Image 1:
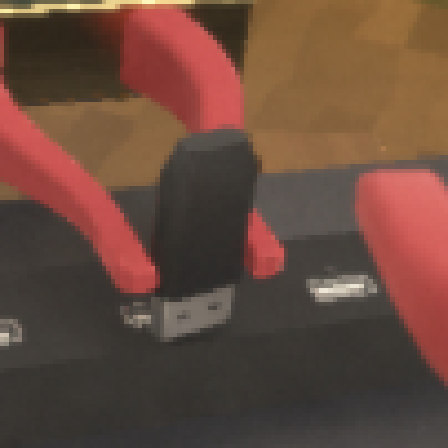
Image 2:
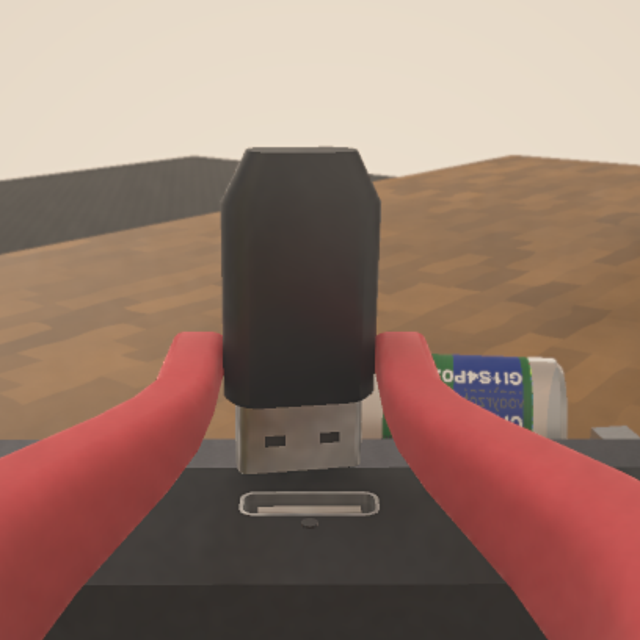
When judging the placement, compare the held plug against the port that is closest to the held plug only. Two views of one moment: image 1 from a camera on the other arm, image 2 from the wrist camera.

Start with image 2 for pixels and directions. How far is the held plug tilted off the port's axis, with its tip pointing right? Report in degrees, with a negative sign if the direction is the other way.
-1

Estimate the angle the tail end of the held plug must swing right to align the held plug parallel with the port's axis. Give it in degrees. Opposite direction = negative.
-1

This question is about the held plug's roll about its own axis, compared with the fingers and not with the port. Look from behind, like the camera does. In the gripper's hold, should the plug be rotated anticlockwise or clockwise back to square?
It should be rotated clockwise by 12 degrees.

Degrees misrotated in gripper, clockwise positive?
-12°

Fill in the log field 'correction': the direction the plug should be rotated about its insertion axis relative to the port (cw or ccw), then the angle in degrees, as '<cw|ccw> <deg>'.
cw 12

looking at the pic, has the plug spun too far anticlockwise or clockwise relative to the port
anticlockwise

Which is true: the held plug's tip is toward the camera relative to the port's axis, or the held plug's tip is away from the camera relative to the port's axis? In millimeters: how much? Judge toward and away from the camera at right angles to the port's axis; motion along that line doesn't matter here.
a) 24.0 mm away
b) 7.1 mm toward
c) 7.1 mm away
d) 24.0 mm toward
c
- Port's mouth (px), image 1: [167, 311]
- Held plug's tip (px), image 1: [188, 323]
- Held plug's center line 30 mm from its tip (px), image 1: [207, 187]
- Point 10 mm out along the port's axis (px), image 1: [173, 268]
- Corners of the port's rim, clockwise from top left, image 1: [122, 308], [201, 297], [211, 314], [131, 324]
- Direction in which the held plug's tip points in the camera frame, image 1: [-0.09, 0.82, 0.56]
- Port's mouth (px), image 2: [309, 503]
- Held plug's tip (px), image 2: [298, 463]
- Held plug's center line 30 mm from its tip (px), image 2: [301, 234]
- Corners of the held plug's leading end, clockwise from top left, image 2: [234, 460], [352, 451], [362, 467], [239, 476]
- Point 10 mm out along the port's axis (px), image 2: [309, 428]
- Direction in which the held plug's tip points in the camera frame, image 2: [-0.02, 0.94, 0.34]
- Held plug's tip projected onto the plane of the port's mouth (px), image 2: [298, 478]
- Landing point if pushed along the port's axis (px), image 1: [187, 332]

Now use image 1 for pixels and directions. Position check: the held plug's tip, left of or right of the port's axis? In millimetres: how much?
Right, 4.4 mm
